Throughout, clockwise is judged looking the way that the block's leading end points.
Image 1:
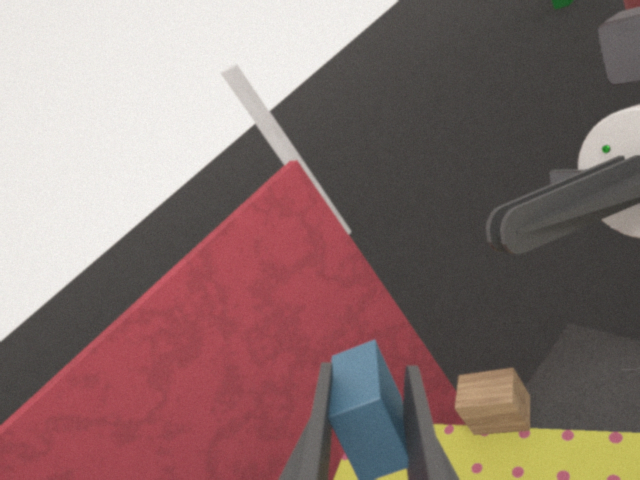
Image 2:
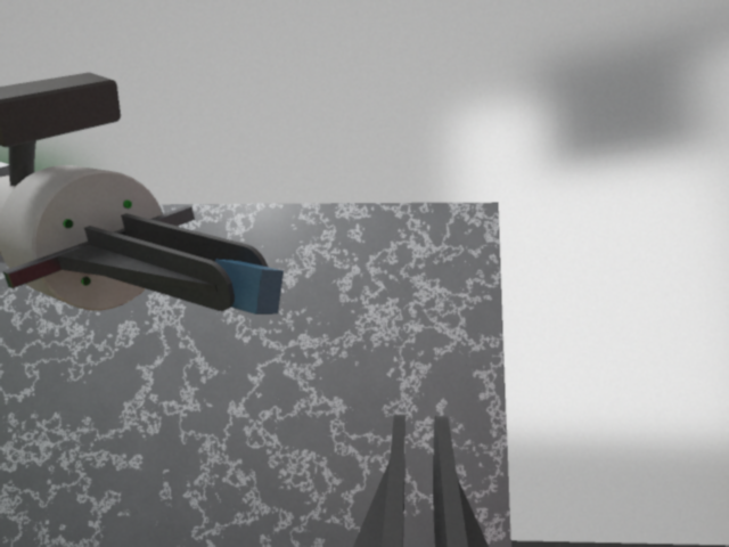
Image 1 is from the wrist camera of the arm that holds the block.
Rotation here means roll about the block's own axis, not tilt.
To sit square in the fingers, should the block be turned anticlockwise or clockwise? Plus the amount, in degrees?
24° clockwise
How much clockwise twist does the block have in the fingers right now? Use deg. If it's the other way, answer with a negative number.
-24
